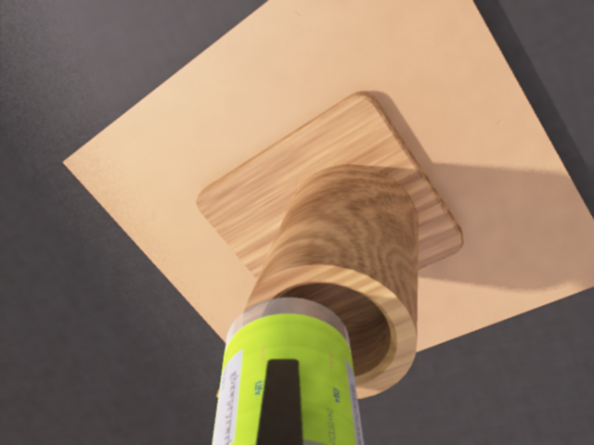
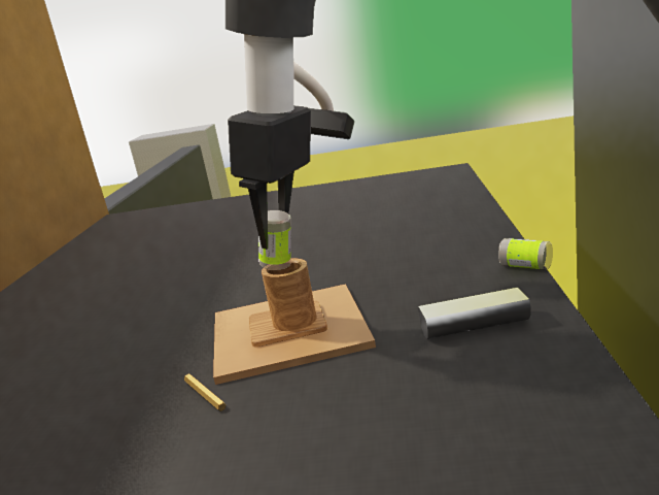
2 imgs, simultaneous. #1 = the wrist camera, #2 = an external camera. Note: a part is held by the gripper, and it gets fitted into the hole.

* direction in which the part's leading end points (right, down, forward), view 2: [-0.02, 0.90, 0.44]
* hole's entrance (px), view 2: [284, 267]
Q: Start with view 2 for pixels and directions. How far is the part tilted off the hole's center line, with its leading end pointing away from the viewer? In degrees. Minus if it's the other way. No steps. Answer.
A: 8
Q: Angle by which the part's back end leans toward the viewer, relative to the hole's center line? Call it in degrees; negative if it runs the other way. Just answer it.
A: 8
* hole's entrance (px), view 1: [327, 337]
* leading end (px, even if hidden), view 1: [287, 340]
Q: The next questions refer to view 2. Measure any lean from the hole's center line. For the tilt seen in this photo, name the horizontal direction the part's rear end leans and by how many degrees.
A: Right, 10°
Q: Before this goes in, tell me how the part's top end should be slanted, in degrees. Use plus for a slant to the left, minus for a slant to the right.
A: +10°
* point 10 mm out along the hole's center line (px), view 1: [321, 363]
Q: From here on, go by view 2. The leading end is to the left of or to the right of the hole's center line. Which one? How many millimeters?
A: left, 8.6 mm
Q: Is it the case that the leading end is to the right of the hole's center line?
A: no
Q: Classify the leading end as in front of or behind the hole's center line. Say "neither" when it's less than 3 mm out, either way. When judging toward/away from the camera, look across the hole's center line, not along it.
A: behind
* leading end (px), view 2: [275, 264]
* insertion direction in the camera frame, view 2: [0.16, 0.93, 0.34]
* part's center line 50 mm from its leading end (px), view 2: [274, 220]
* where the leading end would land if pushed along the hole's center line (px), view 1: [290, 332]
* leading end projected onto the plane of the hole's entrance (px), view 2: [275, 267]
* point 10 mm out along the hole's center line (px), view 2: [282, 258]
